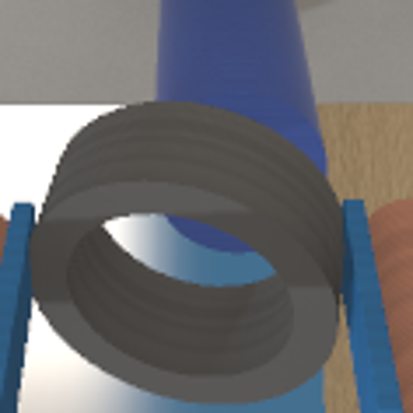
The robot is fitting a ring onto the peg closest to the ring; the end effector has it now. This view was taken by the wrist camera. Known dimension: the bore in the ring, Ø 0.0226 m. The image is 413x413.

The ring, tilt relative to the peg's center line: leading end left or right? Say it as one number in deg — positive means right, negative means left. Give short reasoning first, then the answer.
Leading end at (197, 210)
10 mm back along its center line: (177, 301)
If it were straight, that would be at (198, 282)
The difference has a component of 21.3 px left
At about 10.38 px/mm, that's 21.3 / 10.38 = 2.1 mm
Its rear end leans asin(2.1 / 10) = 12° that way, so its leading end points right
So: 12

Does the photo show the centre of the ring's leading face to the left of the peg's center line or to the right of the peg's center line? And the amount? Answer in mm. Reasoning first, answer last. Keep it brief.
Leading end at (197, 210), peg at (239, 173)
Gap along the axis ≈ 8.7 mm
Pushed straight on, it lands at (196, 157)
Its miss has a component of 42.3 px left
Scale that way ≈ 8.83 px/mm
Offset = 42.3 / 8.83 = 4.8 mm
So: 4.8 mm left

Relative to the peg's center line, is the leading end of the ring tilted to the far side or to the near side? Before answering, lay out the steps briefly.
If it were straight, the ring would be seen about 37° from end-on
It's seen about 52° from end-on
Its rear end leans 52 - 37 = 15° to the far side, so its leading end points to the near side
So: Near side

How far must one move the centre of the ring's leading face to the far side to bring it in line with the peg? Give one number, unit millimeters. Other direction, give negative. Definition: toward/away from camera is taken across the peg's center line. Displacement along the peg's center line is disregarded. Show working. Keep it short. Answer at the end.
Leading end at (197, 210), peg at (239, 173)
Gap along the axis ≈ 8.7 mm
Pushed straight on, it lands at (196, 157)
Its miss has a component of 17.4 px to the near side
Scale that way ≈ 8.07 px/mm
Offset = 17.4 / 8.07 = 2.2 mm
So: 2.2

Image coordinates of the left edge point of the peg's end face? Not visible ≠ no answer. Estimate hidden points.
(151, 177)

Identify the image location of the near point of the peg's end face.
(236, 91)

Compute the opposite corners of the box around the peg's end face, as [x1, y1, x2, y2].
[151, 92, 327, 252]

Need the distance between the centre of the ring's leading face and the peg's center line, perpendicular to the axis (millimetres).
5.3
